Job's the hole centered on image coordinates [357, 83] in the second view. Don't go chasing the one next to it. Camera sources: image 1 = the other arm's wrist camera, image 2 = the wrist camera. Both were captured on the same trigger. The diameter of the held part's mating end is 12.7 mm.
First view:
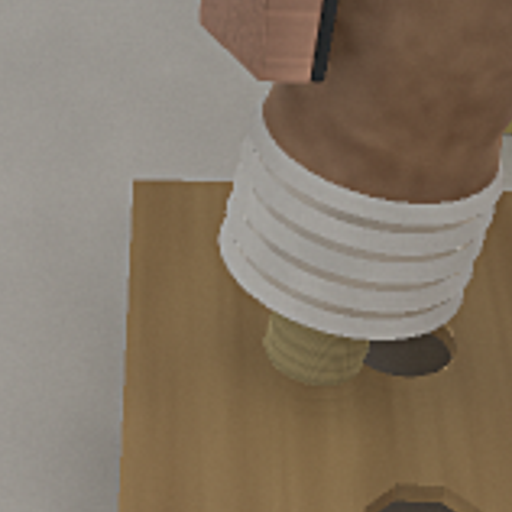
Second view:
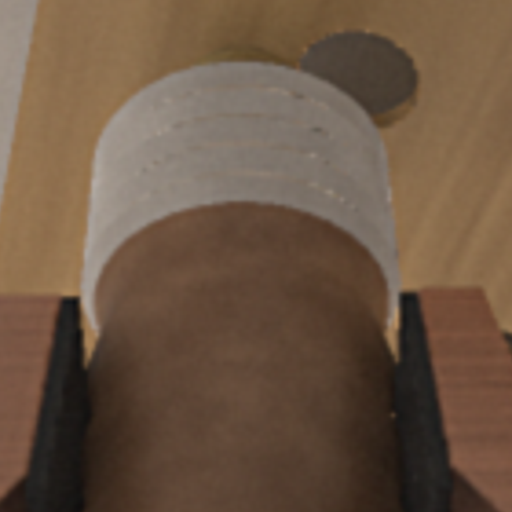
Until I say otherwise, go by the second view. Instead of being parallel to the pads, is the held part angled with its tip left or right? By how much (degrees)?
0°
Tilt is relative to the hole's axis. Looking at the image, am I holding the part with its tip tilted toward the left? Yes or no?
Yes
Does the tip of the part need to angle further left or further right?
Further right
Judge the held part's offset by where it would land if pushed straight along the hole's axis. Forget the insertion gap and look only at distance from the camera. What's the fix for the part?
Move it toward the camera.
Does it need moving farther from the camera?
No.
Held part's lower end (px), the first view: (312, 355)
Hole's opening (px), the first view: (402, 340)
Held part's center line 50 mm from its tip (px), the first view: (422, 2)
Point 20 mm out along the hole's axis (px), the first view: (422, 215)
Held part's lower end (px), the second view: (240, 89)
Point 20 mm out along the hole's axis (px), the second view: (336, 207)
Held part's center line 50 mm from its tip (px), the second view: (242, 453)
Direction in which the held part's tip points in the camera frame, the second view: [-0.03, -0.73, 0.69]
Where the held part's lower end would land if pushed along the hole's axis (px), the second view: (242, 83)
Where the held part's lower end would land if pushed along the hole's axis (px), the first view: (311, 361)
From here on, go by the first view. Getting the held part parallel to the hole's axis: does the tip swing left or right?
Right
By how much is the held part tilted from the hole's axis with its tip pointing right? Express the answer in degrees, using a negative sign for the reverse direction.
-8
